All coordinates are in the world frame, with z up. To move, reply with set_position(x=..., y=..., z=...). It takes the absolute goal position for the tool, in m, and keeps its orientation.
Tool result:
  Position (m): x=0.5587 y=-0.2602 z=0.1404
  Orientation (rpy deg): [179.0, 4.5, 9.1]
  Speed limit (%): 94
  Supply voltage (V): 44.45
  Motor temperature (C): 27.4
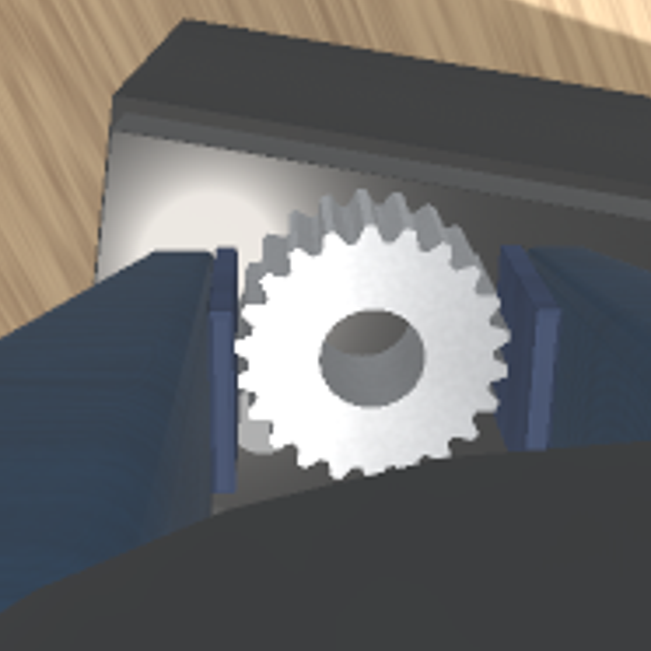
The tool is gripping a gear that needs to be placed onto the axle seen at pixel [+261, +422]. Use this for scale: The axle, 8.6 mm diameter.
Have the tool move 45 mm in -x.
set_position(x=0.5137, y=-0.2602, z=0.1404)
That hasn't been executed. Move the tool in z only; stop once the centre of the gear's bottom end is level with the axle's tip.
set_position(x=0.5587, y=-0.2602, z=0.1272)
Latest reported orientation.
[179.0, 4.5, 9.1]
